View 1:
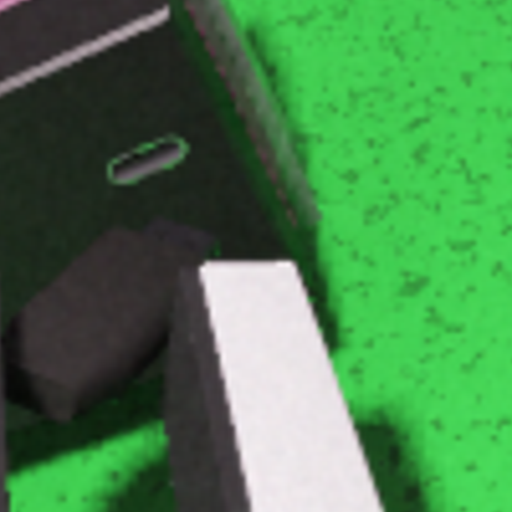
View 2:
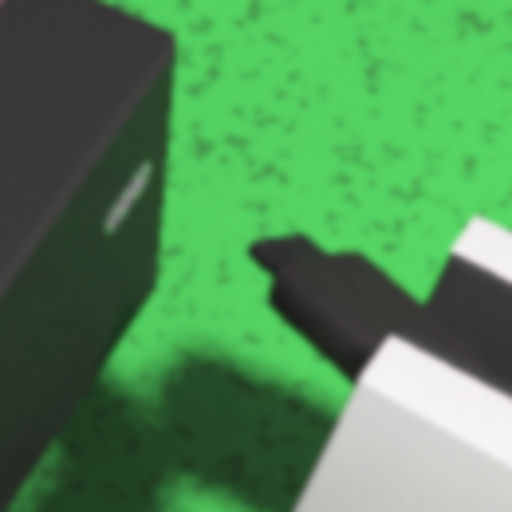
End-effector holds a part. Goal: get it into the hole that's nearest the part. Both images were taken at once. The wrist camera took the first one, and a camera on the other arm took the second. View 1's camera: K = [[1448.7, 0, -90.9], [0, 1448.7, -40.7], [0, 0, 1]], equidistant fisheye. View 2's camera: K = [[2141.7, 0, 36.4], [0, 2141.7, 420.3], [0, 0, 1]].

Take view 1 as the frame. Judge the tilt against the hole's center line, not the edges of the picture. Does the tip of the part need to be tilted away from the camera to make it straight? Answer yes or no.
no
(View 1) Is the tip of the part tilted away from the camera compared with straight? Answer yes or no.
yes
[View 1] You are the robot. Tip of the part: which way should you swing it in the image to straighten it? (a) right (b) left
b
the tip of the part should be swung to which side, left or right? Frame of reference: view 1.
left
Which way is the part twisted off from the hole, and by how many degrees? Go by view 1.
Clockwise, 28°
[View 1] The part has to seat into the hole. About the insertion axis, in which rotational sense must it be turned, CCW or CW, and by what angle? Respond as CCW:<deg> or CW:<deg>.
CCW:28
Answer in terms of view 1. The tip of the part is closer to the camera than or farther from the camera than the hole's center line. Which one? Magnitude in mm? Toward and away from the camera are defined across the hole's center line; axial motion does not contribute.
1 mm closer
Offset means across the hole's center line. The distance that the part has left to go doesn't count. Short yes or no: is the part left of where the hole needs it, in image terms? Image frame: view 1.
No
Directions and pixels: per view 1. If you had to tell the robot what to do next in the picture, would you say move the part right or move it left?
I'd say move it left.
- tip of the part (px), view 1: (186, 234)
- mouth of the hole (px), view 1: (146, 160)
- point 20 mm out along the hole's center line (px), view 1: (164, 265)
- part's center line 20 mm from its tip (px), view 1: (96, 327)
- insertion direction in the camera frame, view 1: [0.04, -0.42, 0.90]
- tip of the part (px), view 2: (276, 244)
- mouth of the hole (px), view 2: (127, 197)
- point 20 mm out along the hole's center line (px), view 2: (292, 278)
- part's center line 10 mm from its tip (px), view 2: (331, 293)
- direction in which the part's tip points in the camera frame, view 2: [-0.50, -0.56, 0.66]
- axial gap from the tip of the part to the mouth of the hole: 17 mm
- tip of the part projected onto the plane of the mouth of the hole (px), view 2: (140, 178)
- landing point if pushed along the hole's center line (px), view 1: (169, 150)
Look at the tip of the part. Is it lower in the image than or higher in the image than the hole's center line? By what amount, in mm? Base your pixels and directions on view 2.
2 mm higher
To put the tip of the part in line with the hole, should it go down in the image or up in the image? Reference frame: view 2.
down
